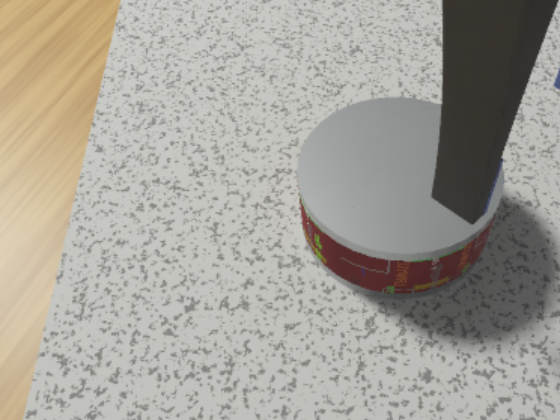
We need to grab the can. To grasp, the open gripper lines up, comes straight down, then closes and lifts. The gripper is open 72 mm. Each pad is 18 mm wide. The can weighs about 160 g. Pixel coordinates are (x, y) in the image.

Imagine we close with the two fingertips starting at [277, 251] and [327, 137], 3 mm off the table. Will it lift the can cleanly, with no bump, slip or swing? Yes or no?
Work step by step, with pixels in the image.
Way in: clear.
The fingers overlap it by 32 mm from their tips.
They meet a corner or a slope.
That's too steep for friction to hold.
Answer: No
